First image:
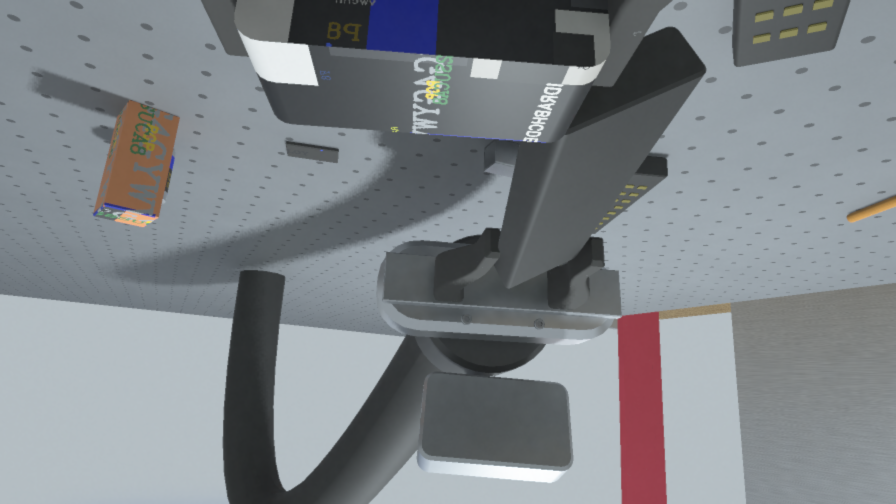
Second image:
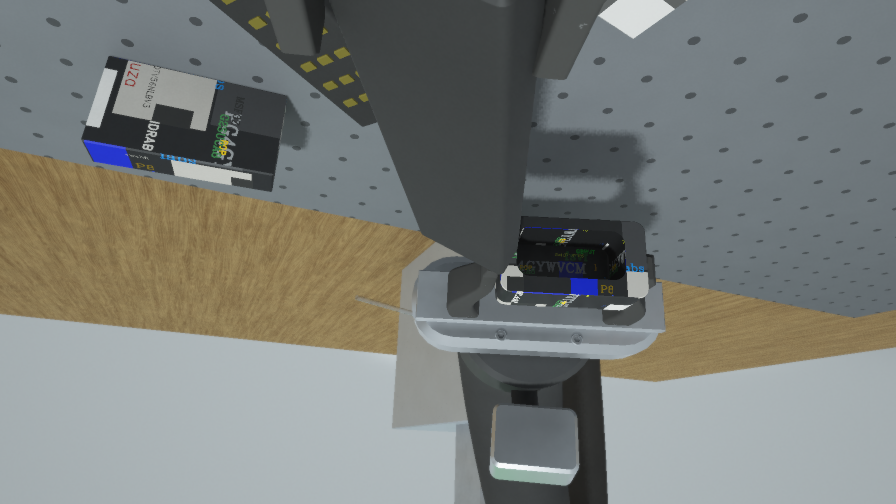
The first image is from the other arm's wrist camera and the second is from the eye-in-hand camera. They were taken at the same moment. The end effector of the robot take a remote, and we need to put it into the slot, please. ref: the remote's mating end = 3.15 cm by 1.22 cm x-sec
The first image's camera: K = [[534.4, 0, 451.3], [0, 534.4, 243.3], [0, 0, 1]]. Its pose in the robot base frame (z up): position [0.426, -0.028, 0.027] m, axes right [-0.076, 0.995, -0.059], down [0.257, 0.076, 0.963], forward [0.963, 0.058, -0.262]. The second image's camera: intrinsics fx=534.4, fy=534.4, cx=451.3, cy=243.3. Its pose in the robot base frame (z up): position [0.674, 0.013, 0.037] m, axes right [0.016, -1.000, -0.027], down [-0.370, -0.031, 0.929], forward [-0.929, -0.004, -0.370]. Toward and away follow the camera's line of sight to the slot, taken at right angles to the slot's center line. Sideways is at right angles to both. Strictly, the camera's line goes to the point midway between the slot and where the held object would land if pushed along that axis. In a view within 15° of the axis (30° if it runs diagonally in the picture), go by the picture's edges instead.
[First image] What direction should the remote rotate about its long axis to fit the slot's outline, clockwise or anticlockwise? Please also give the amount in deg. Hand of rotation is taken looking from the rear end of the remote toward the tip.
anticlockwise, 27 deg
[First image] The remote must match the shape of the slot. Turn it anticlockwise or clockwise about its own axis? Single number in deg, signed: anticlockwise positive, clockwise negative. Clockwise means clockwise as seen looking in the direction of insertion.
27
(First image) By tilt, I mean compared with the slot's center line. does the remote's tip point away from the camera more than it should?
no
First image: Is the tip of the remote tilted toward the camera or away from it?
toward
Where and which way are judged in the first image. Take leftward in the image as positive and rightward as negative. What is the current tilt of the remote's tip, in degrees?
5°
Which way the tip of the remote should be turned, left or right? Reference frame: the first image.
It should be turned to the right.
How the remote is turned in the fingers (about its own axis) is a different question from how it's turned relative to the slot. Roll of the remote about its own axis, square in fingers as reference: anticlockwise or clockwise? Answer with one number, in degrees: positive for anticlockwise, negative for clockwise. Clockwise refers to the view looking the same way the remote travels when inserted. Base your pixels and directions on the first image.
-27
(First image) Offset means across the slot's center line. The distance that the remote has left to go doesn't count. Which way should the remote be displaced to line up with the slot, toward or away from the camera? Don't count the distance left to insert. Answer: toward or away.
toward
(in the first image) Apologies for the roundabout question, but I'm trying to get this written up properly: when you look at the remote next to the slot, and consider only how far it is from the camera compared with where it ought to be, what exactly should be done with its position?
Move it closer to the camera
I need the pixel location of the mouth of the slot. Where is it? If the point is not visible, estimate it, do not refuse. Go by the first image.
[430, 61]
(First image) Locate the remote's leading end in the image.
[620, 76]
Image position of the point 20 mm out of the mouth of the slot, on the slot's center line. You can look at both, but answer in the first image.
[426, 122]
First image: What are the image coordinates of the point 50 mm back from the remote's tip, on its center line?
[568, 188]
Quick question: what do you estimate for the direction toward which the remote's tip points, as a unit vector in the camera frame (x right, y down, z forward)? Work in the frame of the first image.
[-0.02, -0.31, -0.95]
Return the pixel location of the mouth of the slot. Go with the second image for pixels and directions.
[571, 253]
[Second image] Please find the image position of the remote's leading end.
[468, 239]
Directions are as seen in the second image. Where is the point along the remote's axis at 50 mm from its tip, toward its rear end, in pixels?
[458, 171]
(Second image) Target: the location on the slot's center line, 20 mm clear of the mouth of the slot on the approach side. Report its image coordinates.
[586, 233]
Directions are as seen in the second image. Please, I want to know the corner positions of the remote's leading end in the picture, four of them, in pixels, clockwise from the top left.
[437, 206], [516, 246], [501, 274], [421, 232]
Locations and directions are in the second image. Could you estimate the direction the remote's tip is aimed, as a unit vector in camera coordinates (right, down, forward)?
[0.08, 0.32, 0.94]
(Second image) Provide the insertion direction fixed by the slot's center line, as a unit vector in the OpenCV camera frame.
[-0.01, 0.31, 0.95]
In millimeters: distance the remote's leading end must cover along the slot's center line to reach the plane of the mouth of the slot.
3 mm
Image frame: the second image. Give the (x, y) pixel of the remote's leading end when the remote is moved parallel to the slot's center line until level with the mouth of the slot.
[468, 242]
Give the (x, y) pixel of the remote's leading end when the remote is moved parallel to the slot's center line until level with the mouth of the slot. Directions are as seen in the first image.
[626, 67]
